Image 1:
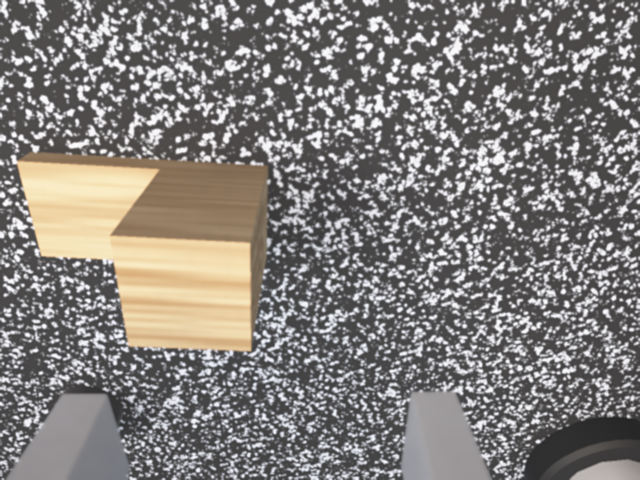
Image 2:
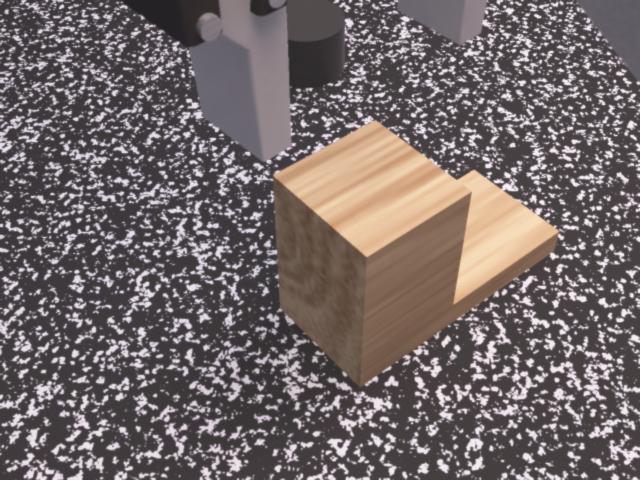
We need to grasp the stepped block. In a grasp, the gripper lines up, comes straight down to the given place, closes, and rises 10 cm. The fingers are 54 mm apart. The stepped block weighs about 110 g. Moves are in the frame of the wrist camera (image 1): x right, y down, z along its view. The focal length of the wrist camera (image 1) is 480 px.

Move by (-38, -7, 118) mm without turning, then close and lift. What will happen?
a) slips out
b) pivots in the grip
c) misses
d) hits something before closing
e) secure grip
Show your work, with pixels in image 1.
Open fingertips: (144, 307) and (269, 307)
Their height above the table: 37 mm
Way in: clear.
The fingers overlap it by 32 mm from their tips.
Width at the pads: 44 mm
Once gripped, the pads press on it head-on.
Weight: about 110 g
Center of mass: (184, 239), 25 mm horizontally from the middle of where it's gripped
The pads can hold that.
Answer: e

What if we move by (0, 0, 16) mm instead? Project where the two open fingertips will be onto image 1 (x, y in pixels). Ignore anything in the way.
(149, 405) and (393, 403)
